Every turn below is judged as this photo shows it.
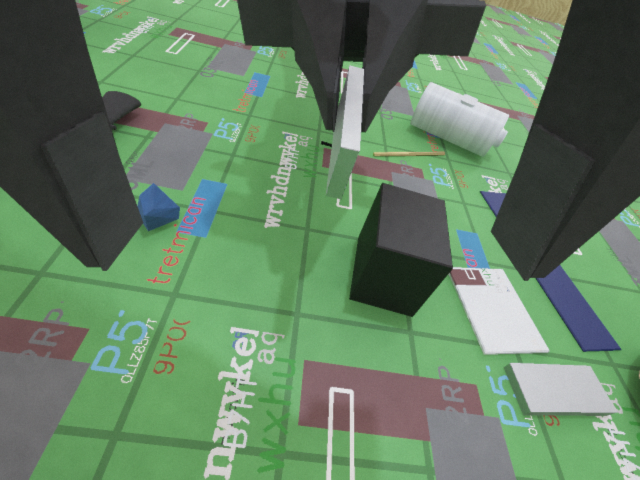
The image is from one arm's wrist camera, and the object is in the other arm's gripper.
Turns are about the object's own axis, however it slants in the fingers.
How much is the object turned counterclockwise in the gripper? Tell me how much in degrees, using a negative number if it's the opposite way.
-11
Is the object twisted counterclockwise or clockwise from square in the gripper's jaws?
clockwise
